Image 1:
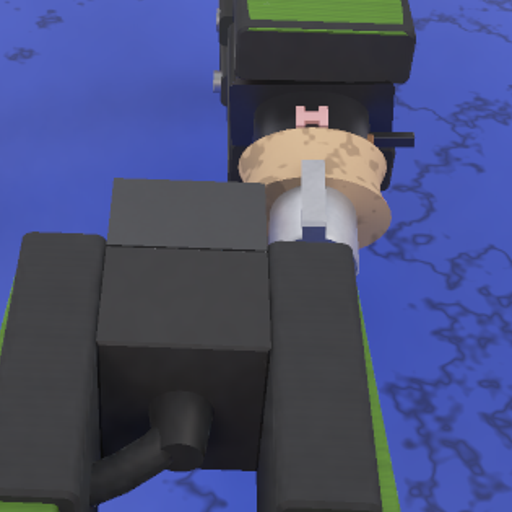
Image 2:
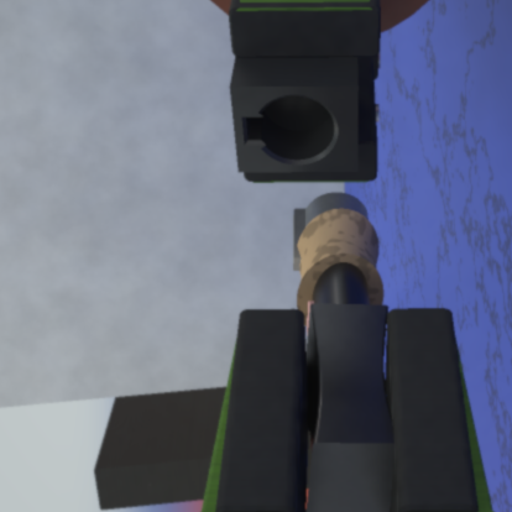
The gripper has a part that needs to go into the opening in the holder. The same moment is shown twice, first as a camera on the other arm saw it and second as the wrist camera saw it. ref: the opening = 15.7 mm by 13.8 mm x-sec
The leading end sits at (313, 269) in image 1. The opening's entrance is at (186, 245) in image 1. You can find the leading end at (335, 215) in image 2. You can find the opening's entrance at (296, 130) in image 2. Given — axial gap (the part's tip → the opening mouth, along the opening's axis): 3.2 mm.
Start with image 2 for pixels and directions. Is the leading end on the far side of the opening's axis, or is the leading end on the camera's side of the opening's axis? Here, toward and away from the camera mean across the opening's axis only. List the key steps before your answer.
Image 2: leading end at (335, 215), opening at (296, 130)
Image 1: leading end at (313, 269), opening at (186, 245)
Let g be the gap along the axis, d the offset away from image 2's camera, and s the offset to the right in image 2
s ≈ 7.8 mm
In image 2 it looks 15.2 mm out along the axis: 0.56 g + 0.83 d - 0.04 s = 15.2
In image 1 it looks -2.6 mm out along the axis: 0.71 g + 0.04 d - 0.7 s = -2.6
Solving: g = 3.1 mm, d = 16.6 mm
So: Far side
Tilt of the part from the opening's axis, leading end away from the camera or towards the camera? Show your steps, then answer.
Leading end at (335, 215)
50 mm back along its center line: (347, 444)
If it were straight, that would be at (334, 434)
The difference has a component of 10.0 px away from the camera
At about 4.22 px/mm, that's 10.0 / 4.22 = 2.4 mm
Its tail end leans asin(2.4 / 50) = 3° that way, so its leading end points towards the camera
So: Towards
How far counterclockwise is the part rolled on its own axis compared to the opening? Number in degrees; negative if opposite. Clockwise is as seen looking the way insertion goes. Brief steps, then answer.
Across its leading end, its midline runs from (300, 214) to (370, 216)
Matched to the opening, that would run from (300, 216) to (371, 214)
So it's rolled about 5° clockwise
So: -5
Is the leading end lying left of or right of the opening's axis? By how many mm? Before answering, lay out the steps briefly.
Leading end at (335, 215), opening at (296, 130)
Gap along the axis ≈ 3.2 mm
Pushed straight in, it lands at (335, 204)
Its miss has a component of 42.3 px right
Scale that way ≈ 5.42 px/mm
Offset = 42.3 / 5.42 = 7.8 mm
So: 7.8 mm right
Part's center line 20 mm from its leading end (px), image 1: (312, 173)
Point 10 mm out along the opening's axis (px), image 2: (293, 163)
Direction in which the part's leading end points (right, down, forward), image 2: [-0.04, -0.67, 0.74]
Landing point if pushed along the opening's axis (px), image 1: (315, 287)
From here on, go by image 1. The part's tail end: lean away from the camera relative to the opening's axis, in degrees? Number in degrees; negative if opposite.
2
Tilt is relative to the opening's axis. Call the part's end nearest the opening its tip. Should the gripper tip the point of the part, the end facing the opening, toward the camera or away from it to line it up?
Away from it
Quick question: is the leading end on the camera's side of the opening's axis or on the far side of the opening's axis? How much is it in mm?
8.2 mm to the far side
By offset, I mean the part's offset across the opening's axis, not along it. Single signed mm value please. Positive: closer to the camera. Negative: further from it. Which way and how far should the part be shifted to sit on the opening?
8.2
